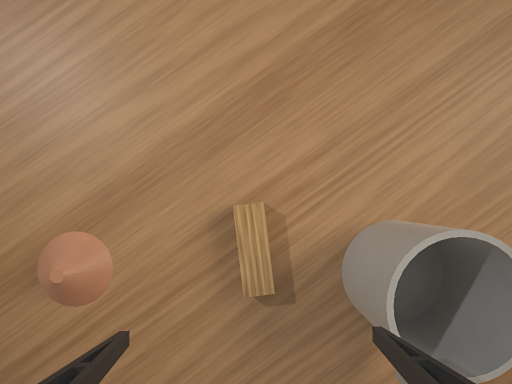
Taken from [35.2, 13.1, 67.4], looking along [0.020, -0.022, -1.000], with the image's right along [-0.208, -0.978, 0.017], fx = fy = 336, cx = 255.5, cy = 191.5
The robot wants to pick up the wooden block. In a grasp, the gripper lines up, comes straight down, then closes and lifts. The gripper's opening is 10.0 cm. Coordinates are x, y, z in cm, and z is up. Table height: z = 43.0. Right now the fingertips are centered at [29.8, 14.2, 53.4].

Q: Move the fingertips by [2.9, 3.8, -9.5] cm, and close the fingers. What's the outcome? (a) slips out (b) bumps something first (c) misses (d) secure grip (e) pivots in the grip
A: b
